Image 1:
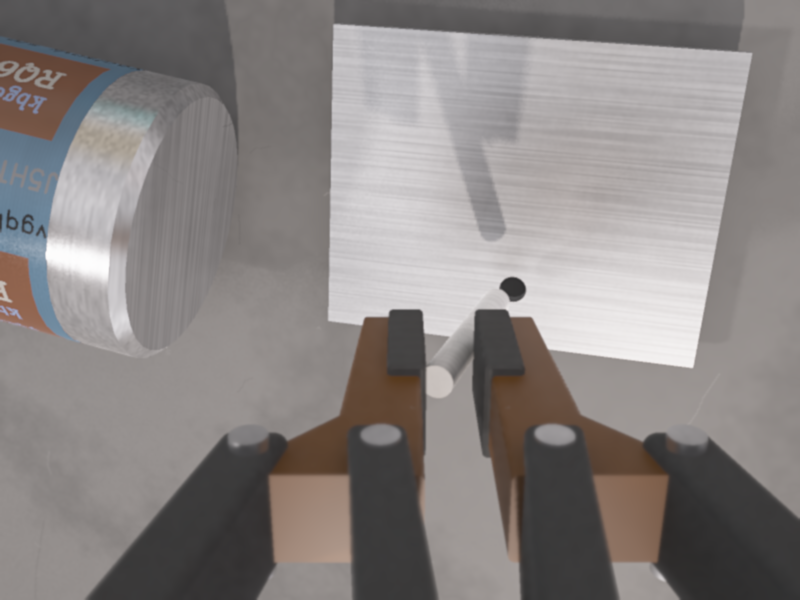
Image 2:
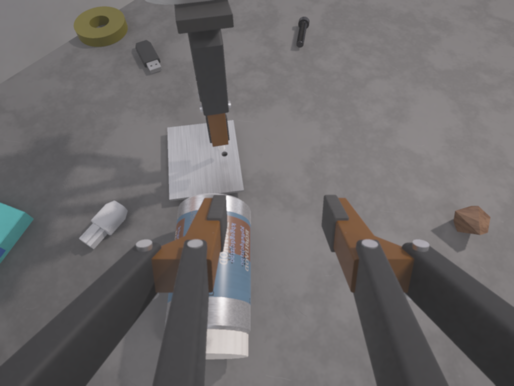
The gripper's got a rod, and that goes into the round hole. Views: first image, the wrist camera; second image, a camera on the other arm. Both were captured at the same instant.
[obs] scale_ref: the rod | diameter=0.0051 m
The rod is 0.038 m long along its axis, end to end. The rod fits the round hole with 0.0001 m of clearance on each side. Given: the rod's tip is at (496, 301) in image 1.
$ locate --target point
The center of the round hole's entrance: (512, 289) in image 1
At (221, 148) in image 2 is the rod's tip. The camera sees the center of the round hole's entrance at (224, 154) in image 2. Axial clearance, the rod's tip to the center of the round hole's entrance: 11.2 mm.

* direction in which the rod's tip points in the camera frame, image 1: [0.33, -0.31, 0.89]

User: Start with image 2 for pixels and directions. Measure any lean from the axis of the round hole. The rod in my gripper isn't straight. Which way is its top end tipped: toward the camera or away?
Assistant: Toward the camera.

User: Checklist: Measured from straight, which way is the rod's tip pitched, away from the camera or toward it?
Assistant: The tip is pitched 7° away from the camera.
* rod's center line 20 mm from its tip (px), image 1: (468, 339)
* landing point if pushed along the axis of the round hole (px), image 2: (223, 156)

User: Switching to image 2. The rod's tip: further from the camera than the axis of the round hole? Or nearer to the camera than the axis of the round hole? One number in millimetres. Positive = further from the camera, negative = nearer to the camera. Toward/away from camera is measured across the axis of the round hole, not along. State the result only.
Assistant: -2.2
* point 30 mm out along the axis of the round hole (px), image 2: (221, 131)

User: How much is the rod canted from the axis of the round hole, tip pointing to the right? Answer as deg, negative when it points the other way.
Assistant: 2
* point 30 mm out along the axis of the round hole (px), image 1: (496, 353)
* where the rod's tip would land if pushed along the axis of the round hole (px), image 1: (502, 281)
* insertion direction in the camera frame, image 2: [0.00, 0.49, 0.87]
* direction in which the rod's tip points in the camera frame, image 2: [0.02, 0.37, 0.93]
